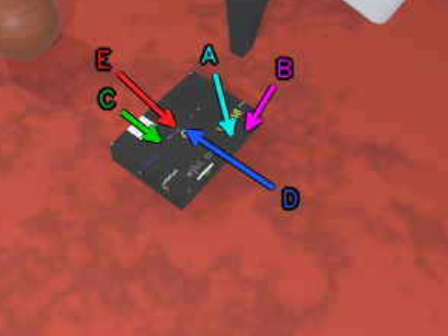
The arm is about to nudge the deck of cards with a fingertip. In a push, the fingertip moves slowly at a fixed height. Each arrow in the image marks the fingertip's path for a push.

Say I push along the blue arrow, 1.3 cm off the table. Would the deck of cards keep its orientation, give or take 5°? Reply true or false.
true
